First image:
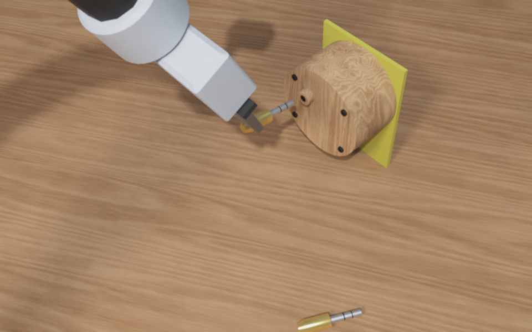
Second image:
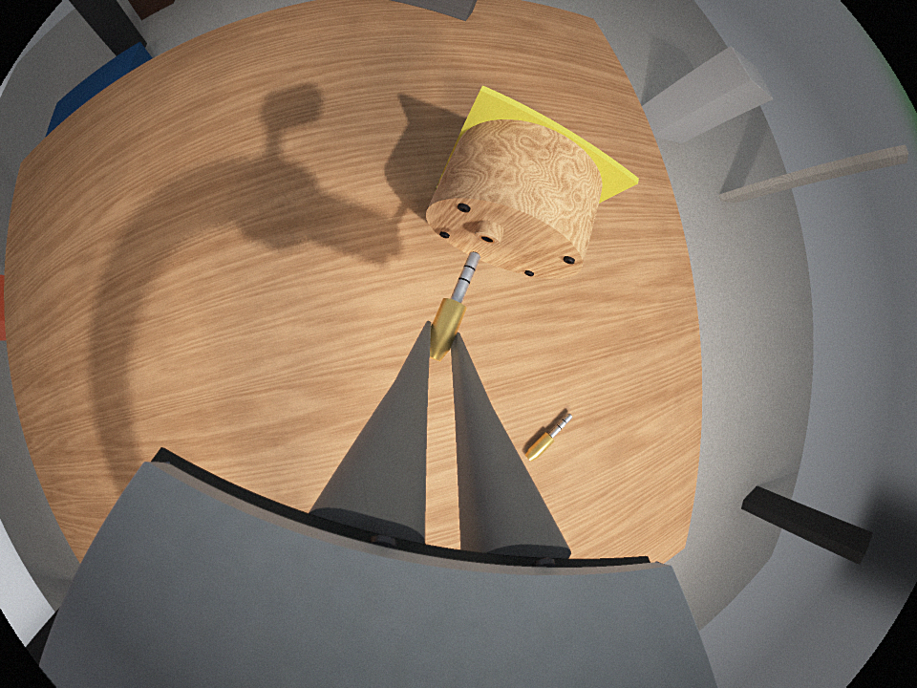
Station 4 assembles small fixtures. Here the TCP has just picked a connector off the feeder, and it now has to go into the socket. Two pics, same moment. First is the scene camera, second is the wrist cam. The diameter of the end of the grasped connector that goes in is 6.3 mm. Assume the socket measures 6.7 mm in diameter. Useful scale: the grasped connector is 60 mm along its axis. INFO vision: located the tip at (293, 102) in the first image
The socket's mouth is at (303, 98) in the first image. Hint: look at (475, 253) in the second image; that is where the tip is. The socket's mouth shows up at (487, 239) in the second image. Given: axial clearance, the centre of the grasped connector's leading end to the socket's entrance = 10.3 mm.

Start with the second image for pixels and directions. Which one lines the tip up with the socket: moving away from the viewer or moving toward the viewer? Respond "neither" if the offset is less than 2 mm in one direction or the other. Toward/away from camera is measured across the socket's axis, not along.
neither
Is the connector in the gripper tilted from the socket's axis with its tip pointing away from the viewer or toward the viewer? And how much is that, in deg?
7° away
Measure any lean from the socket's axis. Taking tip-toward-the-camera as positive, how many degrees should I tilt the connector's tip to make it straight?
7 degrees
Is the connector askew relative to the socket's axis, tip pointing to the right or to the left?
right
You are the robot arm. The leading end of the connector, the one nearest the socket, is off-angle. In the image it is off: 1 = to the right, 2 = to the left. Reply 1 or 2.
1
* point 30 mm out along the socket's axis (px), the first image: (279, 114)
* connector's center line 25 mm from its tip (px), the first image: (272, 113)
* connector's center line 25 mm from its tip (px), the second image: (458, 295)
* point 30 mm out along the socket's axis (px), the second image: (468, 289)
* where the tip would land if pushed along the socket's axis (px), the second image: (482, 237)
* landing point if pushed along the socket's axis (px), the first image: (300, 96)
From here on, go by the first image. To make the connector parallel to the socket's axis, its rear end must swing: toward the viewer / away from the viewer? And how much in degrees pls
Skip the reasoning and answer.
3° away
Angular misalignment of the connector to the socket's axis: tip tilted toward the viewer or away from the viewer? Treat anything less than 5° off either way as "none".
none
